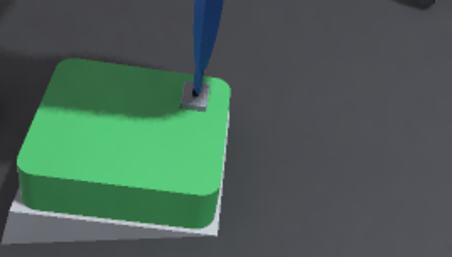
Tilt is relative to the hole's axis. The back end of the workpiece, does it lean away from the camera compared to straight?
No
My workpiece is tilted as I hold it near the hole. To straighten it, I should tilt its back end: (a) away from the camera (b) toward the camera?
a
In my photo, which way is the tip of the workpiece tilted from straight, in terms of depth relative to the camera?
Away from the camera
